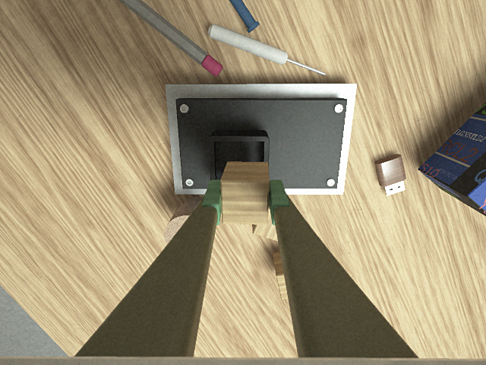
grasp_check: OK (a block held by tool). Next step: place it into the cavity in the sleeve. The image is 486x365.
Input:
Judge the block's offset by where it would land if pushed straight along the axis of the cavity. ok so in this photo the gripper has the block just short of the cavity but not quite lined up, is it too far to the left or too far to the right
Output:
too far to the right
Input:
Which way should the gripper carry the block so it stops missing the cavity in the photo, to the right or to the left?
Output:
It should carry it to the left.
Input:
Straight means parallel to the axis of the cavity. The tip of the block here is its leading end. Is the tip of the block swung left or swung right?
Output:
It's swung right.
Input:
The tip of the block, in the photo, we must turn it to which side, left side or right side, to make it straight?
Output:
left
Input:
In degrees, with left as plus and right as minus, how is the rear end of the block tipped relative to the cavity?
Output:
+3°
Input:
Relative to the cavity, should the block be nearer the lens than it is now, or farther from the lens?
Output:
Nearer
